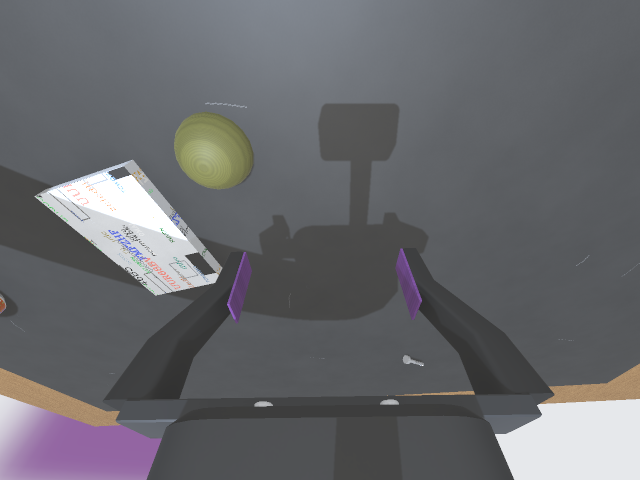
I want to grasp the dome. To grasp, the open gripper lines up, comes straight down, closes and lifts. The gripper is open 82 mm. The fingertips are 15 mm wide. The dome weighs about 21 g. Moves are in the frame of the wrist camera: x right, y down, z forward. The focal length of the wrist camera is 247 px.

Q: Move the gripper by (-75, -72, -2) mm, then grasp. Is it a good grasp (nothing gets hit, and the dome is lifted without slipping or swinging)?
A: No

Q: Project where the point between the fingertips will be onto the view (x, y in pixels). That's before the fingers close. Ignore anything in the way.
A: (185, 128)
